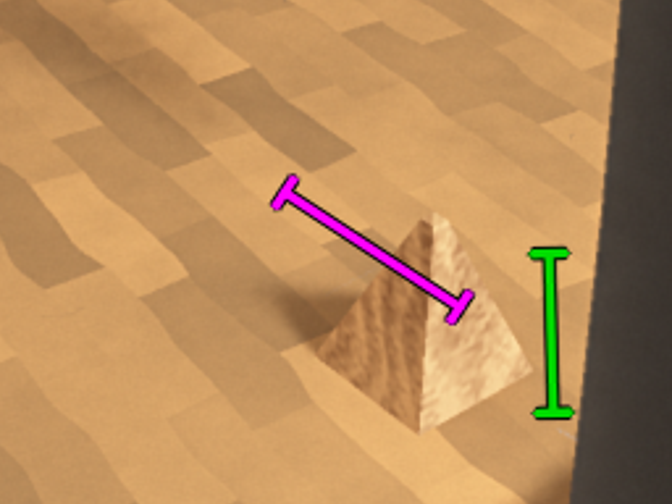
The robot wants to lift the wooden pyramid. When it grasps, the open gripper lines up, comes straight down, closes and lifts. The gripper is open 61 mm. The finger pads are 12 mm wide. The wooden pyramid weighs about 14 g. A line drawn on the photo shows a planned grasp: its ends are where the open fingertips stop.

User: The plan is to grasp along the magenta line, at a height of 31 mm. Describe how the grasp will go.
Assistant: It's held firmly, and lifts cleanly.
